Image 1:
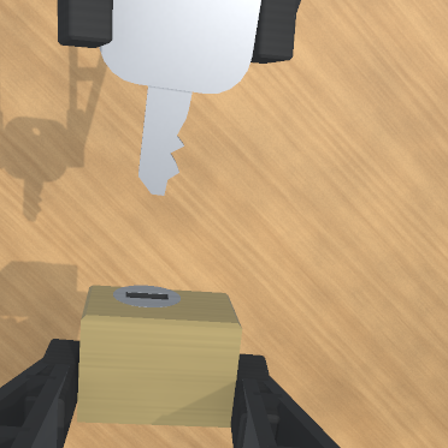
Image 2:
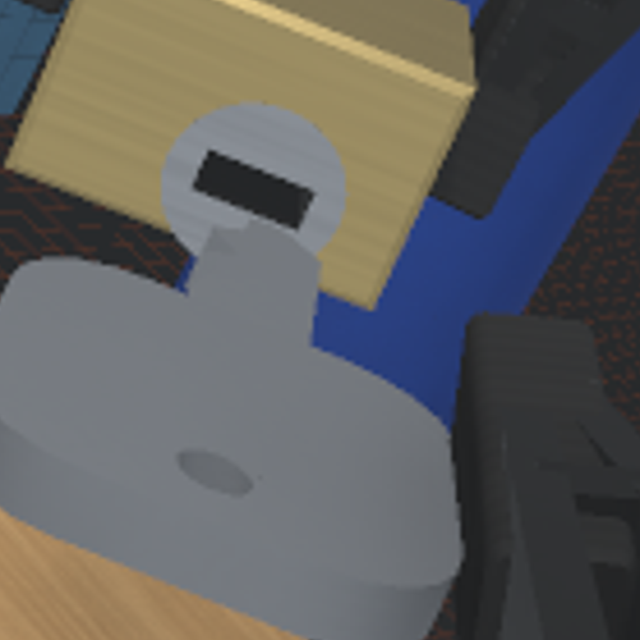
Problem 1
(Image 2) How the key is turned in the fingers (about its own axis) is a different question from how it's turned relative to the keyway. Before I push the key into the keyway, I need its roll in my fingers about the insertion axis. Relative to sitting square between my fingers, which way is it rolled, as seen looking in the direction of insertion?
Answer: Clockwise

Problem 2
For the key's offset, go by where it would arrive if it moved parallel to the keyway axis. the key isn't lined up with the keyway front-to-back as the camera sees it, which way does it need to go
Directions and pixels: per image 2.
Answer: back, away from the camera

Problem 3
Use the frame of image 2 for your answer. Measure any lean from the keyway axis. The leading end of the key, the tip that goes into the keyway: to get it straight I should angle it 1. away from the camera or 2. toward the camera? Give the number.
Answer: 2

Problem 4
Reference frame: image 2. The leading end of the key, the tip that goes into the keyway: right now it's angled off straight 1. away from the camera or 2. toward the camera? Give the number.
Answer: 1

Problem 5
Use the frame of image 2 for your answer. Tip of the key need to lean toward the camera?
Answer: Yes

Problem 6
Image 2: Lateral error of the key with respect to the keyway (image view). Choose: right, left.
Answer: Right

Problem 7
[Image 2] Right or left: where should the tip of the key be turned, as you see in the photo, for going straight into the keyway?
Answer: left

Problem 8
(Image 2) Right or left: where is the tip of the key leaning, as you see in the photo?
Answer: right

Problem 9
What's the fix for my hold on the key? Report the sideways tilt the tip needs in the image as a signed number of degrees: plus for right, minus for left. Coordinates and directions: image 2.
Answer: -2°
